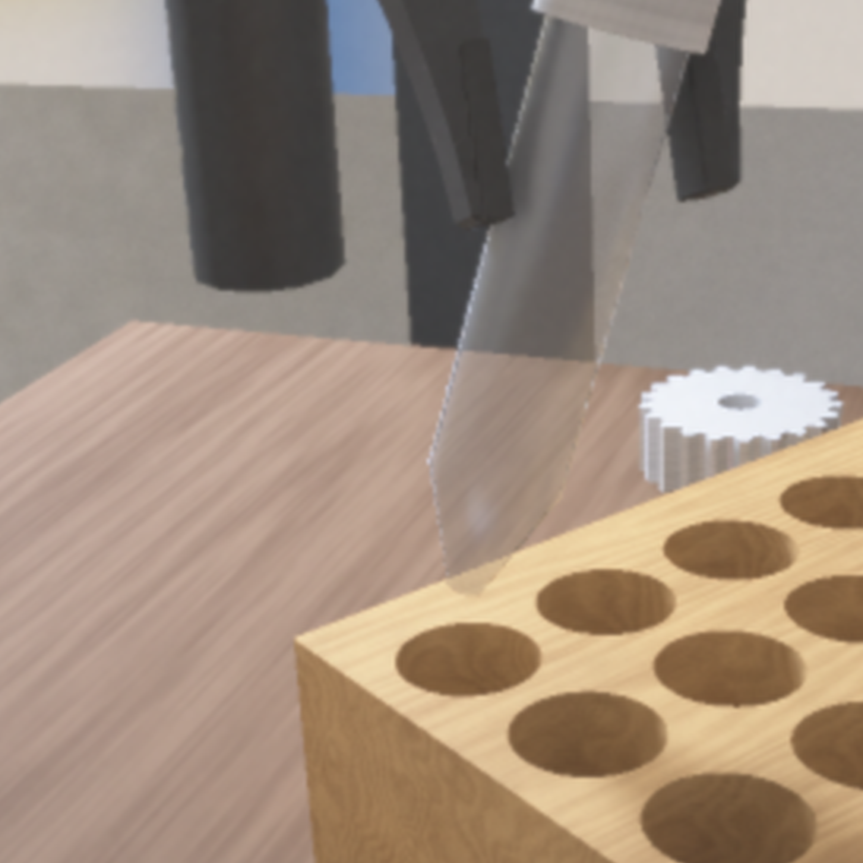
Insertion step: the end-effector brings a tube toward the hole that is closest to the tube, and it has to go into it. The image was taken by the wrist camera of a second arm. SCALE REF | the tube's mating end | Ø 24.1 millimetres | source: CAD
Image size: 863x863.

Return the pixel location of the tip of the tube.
(464, 588)
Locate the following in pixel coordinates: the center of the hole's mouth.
(468, 658)
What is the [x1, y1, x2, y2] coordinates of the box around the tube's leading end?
[448, 581, 480, 596]
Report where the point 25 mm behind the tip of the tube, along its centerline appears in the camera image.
(500, 459)
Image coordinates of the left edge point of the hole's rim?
(394, 661)
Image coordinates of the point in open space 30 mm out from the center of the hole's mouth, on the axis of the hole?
(460, 507)
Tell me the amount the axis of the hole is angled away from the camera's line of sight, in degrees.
60
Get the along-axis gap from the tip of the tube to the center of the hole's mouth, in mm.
13.5
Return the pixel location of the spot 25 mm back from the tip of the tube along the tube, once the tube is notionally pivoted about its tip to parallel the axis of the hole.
(457, 460)
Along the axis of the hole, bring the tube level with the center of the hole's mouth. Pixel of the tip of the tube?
(467, 655)
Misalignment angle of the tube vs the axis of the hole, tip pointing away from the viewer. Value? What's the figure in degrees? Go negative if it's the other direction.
-5
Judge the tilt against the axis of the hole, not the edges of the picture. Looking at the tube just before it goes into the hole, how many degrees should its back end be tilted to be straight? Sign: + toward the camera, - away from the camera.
+5°
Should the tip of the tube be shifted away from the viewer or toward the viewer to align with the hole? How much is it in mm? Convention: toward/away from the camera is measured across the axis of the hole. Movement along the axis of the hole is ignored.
1.1 mm toward
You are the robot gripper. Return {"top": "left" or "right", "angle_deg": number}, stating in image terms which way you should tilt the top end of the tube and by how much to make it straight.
{"top": "left", "angle_deg": 17}
